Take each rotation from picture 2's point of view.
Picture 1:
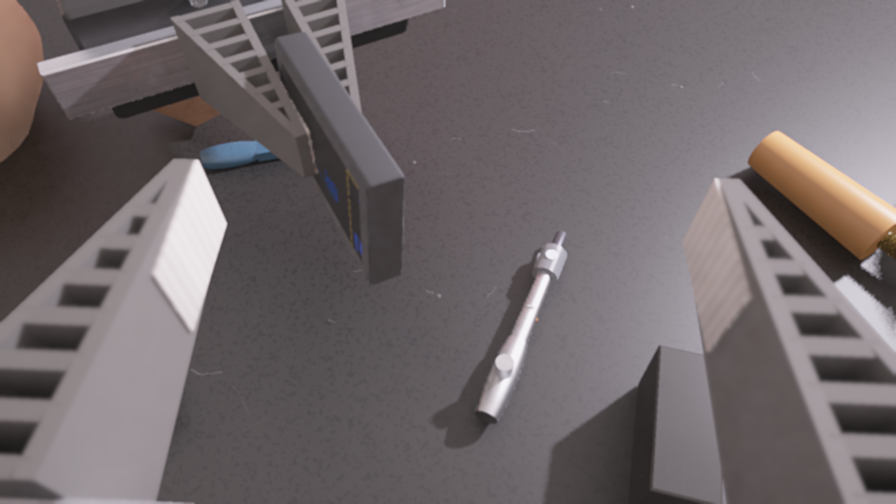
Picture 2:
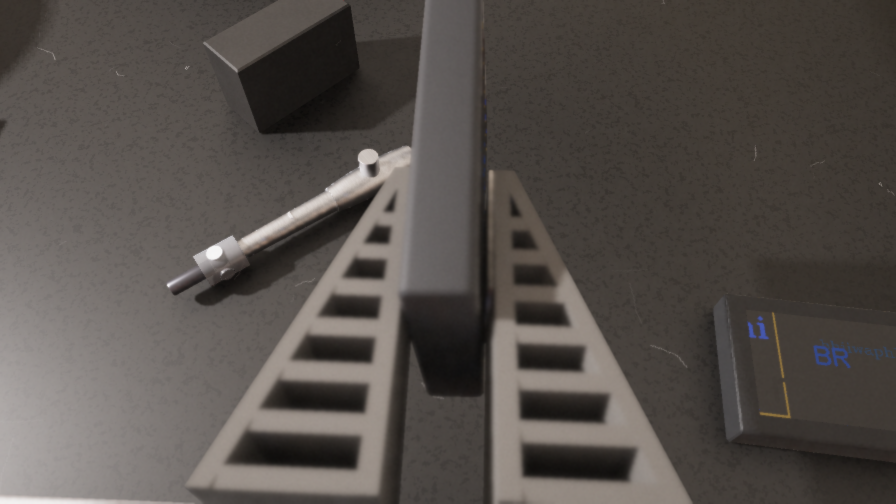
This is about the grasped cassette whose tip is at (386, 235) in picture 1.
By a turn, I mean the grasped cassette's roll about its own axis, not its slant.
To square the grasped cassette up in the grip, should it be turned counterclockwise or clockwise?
Clockwise
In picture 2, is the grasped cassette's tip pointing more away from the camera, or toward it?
Away
